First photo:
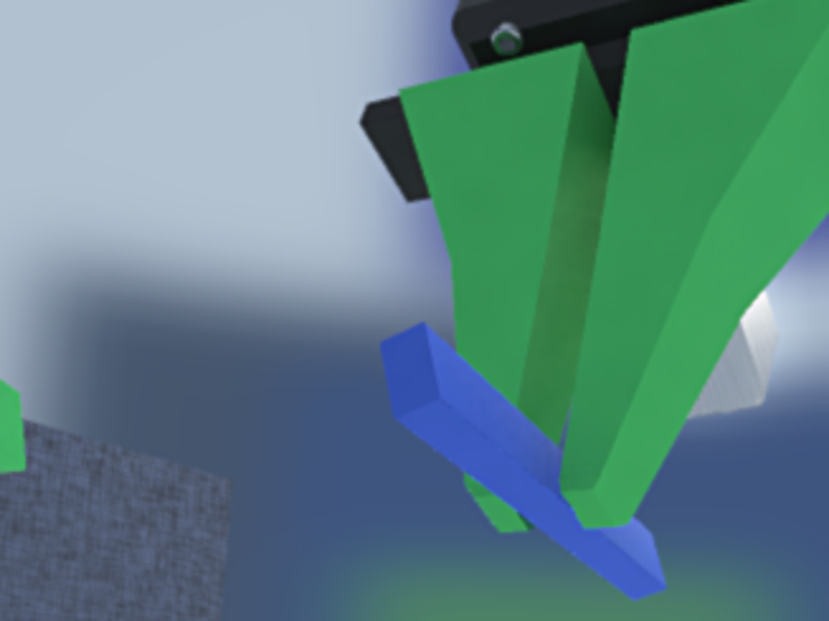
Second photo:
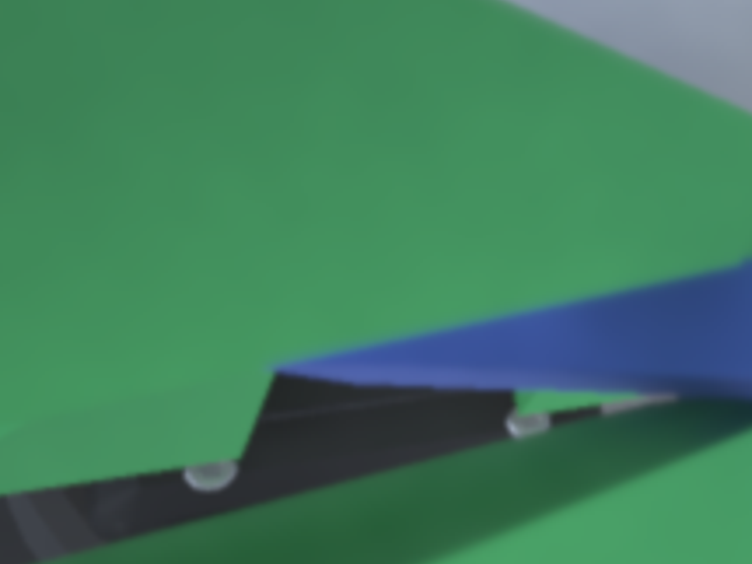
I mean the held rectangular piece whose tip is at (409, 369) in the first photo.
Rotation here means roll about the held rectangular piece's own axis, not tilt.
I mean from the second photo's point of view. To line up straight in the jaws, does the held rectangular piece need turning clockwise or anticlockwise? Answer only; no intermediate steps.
anticlockwise

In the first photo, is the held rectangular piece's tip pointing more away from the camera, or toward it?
toward

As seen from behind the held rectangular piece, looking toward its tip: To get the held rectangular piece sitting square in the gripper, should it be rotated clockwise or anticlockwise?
anticlockwise
